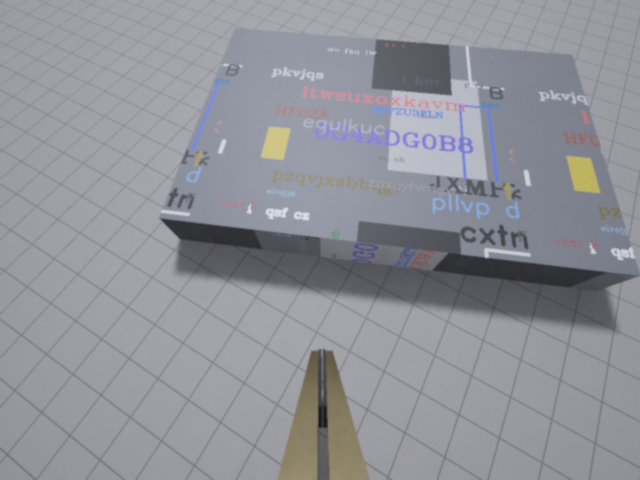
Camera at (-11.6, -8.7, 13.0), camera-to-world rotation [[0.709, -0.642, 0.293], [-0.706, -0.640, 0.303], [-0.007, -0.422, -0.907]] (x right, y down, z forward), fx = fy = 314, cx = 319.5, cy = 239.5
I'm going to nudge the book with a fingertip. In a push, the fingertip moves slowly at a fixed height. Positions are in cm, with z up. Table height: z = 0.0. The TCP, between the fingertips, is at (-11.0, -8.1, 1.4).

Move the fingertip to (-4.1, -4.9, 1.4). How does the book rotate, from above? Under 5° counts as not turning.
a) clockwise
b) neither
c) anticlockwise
b

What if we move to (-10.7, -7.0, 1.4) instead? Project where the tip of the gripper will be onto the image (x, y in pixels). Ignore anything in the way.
(307, 330)

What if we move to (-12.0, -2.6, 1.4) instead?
(204, 272)
